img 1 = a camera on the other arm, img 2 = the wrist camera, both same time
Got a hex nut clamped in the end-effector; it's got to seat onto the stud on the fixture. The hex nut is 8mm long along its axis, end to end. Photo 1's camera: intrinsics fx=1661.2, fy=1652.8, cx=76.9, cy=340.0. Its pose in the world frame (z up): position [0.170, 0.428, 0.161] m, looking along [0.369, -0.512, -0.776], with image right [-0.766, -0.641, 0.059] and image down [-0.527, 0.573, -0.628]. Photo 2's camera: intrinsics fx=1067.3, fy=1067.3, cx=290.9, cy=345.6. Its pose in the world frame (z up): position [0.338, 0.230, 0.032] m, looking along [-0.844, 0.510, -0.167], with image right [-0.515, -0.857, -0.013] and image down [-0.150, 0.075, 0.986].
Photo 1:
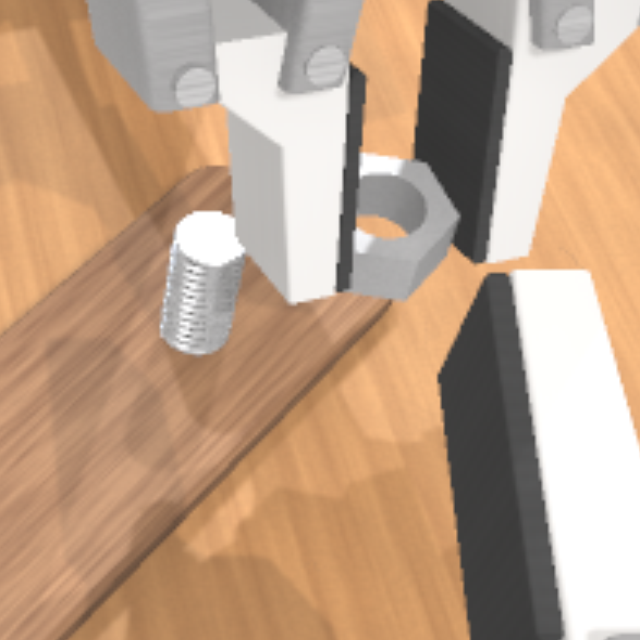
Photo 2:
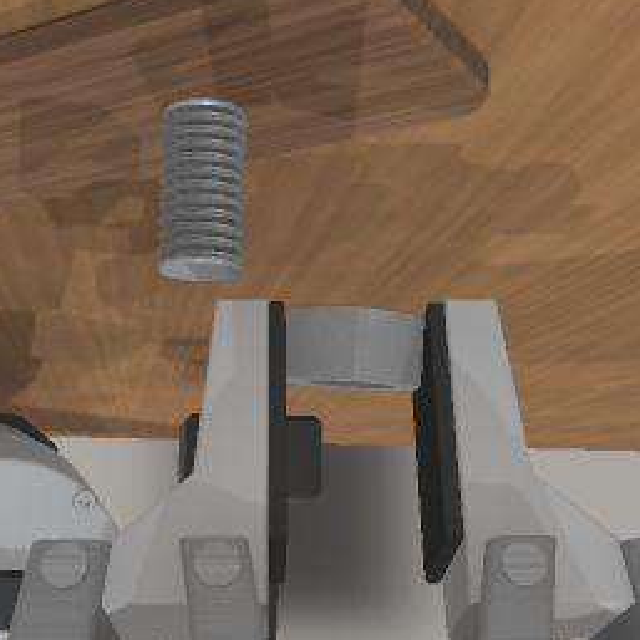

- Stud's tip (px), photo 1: (211, 236)
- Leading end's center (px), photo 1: (372, 247)
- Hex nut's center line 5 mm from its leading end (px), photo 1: (379, 222)
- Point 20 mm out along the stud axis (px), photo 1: (231, 124)
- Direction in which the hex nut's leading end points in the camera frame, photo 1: [-0.03, 0.57, 0.82]
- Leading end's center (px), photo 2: (354, 314)
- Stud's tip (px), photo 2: (200, 272)
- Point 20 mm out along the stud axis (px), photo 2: (195, 449)
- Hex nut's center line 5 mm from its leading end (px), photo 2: (352, 355)
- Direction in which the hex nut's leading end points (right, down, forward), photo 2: [0.07, -0.99, 0.10]
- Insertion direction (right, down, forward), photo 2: [0.01, -0.99, 0.17]
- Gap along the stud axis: 3 mm
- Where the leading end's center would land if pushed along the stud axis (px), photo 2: (354, 292)
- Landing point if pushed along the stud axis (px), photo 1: (368, 261)
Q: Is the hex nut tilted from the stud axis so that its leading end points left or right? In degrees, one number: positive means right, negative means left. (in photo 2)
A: 3
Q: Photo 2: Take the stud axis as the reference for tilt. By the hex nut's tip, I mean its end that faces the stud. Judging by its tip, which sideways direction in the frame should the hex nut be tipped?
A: Left
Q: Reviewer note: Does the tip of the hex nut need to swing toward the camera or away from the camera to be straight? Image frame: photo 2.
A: The tip needs to swing 4° away from the camera.
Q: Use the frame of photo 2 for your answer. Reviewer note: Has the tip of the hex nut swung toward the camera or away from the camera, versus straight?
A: The tip has swung 4° toward the camera.
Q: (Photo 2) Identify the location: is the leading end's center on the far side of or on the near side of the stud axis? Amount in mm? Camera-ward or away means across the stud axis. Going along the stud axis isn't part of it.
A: 9 mm to the far side
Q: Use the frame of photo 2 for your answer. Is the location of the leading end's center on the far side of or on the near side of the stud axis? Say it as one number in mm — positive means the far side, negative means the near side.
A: 9
